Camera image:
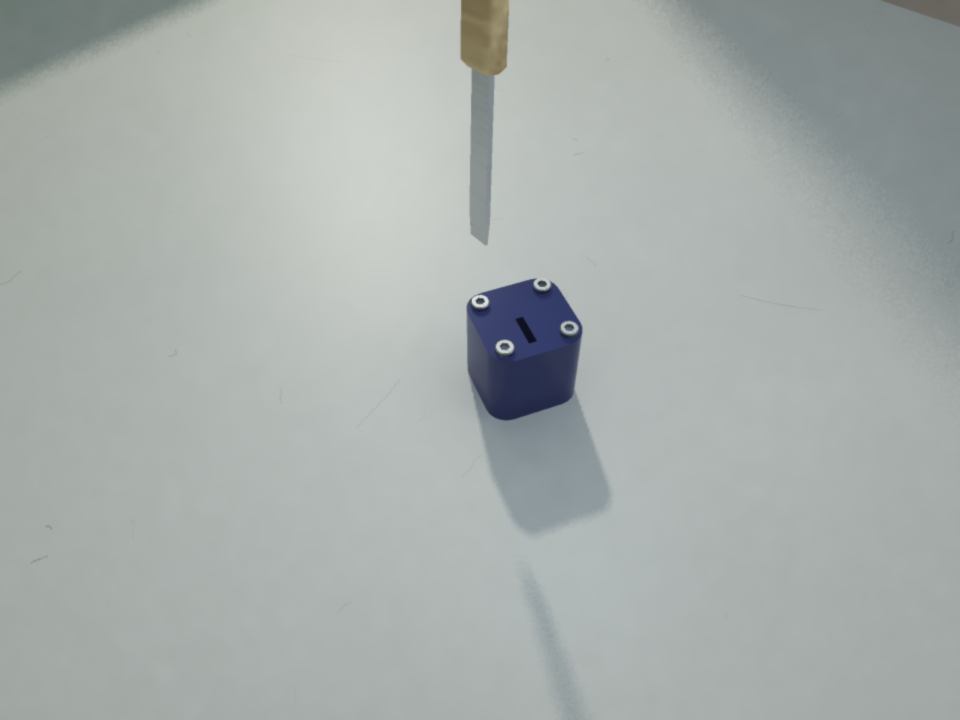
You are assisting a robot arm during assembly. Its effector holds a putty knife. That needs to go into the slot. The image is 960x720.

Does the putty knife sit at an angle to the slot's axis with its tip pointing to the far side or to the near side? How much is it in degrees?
near side, 17°
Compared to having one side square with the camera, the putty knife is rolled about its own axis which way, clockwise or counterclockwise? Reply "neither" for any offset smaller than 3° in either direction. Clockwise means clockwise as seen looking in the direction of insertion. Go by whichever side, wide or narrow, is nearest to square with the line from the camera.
counterclockwise
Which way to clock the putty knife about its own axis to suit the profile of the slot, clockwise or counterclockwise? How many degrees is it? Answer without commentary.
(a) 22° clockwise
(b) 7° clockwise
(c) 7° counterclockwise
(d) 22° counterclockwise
b
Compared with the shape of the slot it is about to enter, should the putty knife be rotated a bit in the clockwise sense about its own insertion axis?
Yes
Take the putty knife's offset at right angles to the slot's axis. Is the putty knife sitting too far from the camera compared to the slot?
Yes
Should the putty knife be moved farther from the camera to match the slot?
No
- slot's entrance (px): (525, 329)
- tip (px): (479, 239)
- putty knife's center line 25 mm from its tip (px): (480, 164)
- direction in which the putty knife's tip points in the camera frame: [-0.02, 0.84, 0.54]
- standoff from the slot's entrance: 30 mm
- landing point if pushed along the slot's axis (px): (479, 305)
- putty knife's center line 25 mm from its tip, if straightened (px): (479, 176)
